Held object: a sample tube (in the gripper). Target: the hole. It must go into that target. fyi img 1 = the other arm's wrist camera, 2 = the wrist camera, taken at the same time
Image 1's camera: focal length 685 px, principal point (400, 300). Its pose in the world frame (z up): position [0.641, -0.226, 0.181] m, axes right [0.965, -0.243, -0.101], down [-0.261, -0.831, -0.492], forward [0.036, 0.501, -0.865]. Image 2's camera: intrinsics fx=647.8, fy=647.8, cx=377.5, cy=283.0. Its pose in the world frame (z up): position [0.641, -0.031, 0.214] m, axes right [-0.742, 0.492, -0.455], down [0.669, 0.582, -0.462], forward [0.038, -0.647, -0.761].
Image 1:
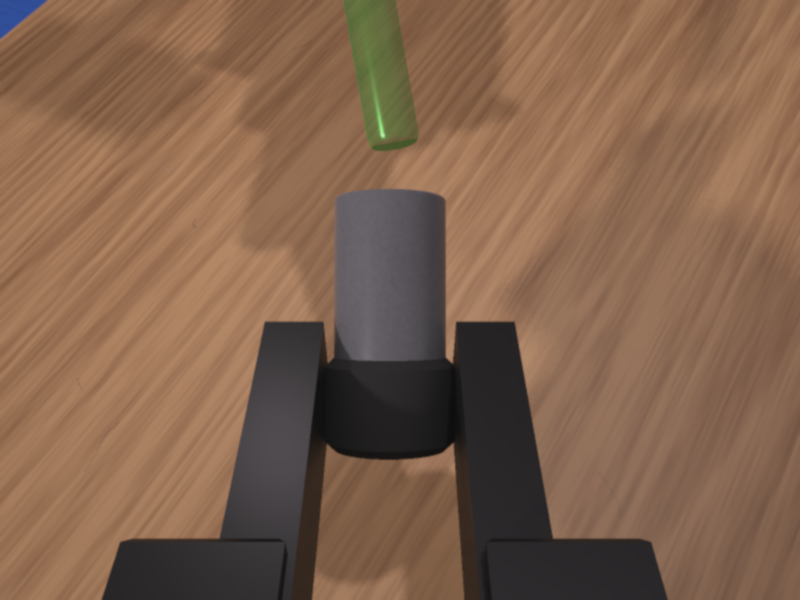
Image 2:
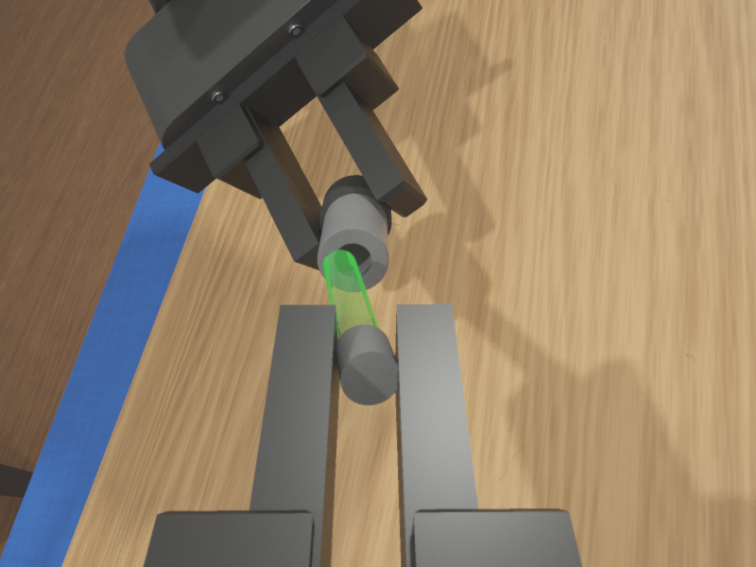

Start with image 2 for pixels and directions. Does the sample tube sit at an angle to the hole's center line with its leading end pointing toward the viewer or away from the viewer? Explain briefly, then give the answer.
Leading end at (339, 264)
50 mm back along its center line: (363, 352)
If it were straight, that would be at (326, 377)
The difference has a component of 25.7 px toward the viewer
At about 4.48 px/mm, that's 25.7 / 4.48 = 5.7 mm
Its rear end leans asin(5.7 / 50) = 7° that way, so its leading end points away from the viewer
Answer: Away
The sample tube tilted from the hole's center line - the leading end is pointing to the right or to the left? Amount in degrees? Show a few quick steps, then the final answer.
Leading end at (339, 264)
50 mm back along its center line: (363, 352)
If it were straight, that would be at (326, 377)
The difference has a component of 34.0 px to the right
At about 5.35 px/mm, that's 34.0 / 5.35 = 6.4 mm
Its rear end leans asin(6.4 / 50) = 7° that way, so its leading end points to the left
Answer: 7 degrees left
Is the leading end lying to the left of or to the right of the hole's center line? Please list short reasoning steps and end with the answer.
Leading end at (339, 264), hole at (353, 261)
Gap along the axis ≈ 8.5 mm
Pushed straight in, it lands at (341, 251)
Its miss has a component of 12.9 px to the left
Scale that way ≈ 3.71 px/mm
Offset = 12.9 / 3.71 = 3.5 mm
Answer: Left
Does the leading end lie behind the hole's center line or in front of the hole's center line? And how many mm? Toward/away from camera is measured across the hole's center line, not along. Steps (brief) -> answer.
Image 2: leading end at (339, 264), hole at (353, 261)
Image 1: leading end at (394, 144), hole at (390, 198)
Let g be the gap along the axis, d the offset away from image 2's camera, and s the offset to the right in image 2
s ≈ -3.5 mm
In image 2 it looks 1.2 mm out along the axis: 0.42 g + 0.91 d + 0.02 s = 1.2
In image 1 it looks 9.1 mm out along the axis: 0.99 g - 0.12 d - 0.12 s = 9.1
Solving: g = 8.5 mm, d = -2.5 mm
Answer: 2.5 mm in front
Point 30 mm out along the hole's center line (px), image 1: (390, 28)
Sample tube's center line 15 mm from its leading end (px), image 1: (379, 57)
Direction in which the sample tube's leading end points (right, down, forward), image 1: [0.17, 0.98, -0.03]
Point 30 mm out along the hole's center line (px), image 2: (349, 315)
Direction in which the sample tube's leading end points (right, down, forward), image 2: [-0.14, -0.35, 0.93]
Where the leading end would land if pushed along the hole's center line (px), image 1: (394, 194)
